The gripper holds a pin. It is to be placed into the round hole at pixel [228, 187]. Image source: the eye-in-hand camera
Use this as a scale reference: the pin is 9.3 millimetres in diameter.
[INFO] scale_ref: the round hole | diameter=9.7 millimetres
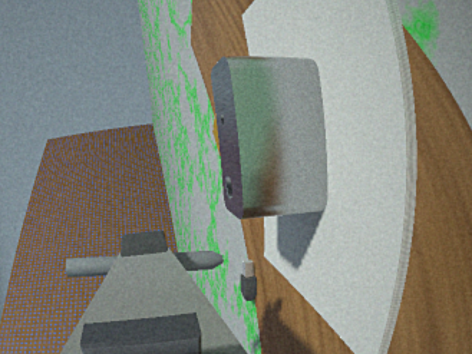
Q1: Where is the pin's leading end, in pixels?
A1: (222, 259)
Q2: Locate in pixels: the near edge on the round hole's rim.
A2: (231, 185)
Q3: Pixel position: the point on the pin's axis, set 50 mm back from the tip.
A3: (120, 265)
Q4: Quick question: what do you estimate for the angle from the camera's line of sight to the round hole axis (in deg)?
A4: 75°
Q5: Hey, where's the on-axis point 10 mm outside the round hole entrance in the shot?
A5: (206, 189)
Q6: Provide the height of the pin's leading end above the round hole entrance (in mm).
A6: 3.1 mm
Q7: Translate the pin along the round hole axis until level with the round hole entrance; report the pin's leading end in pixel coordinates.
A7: (228, 258)
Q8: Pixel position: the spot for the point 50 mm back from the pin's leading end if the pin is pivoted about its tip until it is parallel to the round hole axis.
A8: (121, 270)
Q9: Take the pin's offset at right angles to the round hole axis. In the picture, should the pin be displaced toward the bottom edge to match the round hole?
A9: No
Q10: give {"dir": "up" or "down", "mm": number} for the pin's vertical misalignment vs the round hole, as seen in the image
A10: {"dir": "down", "mm": 32.9}
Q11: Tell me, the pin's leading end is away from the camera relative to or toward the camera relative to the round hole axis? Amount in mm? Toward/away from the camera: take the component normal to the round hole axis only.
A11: Hard to tell from this view: somewhere between 13.0 mm away and 23.0 mm away. I'd look again from closer, or from another side.
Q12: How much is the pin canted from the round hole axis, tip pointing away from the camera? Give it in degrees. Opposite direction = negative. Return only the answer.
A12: 1
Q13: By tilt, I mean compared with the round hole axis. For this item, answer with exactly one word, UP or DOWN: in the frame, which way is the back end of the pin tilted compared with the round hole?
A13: UP
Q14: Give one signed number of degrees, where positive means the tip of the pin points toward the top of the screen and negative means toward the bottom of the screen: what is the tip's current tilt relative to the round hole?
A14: -3
